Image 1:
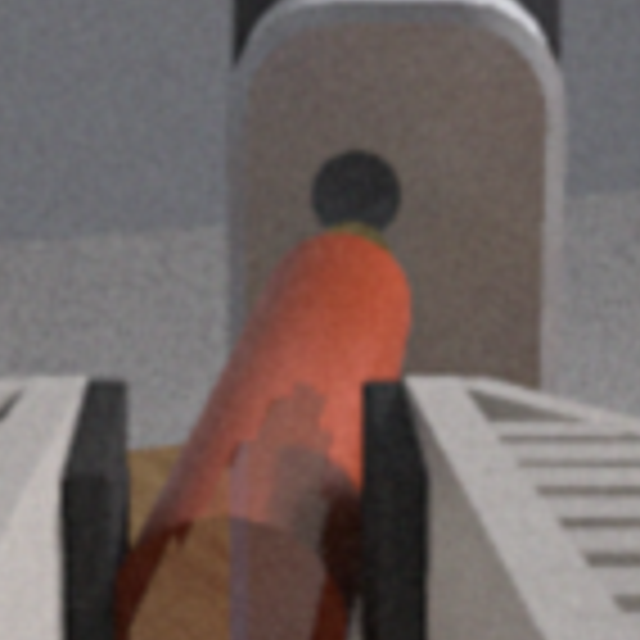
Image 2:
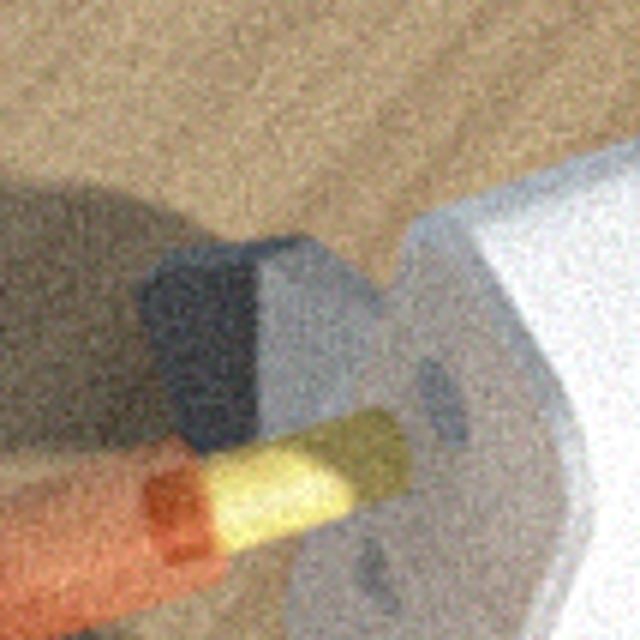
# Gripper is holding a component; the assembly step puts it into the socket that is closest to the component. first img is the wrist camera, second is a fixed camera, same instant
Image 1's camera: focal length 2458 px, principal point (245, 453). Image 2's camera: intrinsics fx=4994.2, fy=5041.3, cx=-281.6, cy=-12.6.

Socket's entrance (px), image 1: (356, 195)
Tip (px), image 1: (351, 264)
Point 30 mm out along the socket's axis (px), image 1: (351, 260)
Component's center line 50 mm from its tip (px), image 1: (302, 407)
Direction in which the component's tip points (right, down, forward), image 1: [0.11, -0.27, 0.96]
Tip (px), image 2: (392, 448)
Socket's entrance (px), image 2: (442, 403)
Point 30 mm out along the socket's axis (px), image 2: (107, 528)
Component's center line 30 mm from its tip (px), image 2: (52, 556)
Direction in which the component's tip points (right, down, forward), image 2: [0.93, -0.26, 0.26]
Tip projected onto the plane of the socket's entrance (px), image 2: (427, 435)
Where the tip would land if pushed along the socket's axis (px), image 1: (352, 257)
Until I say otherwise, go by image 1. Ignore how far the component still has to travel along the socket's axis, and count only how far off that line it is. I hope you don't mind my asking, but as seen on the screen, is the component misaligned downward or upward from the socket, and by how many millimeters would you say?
Downward, 5.5 mm
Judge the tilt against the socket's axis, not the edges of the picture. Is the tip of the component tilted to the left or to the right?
The tip is tilted to the right.
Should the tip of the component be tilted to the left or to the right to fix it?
The tip should be tilted to the left.
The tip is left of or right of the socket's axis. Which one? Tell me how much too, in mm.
Left, 0.3 mm
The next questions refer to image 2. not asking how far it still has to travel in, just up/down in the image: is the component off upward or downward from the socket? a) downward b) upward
a
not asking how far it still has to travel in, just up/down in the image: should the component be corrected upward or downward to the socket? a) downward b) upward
b
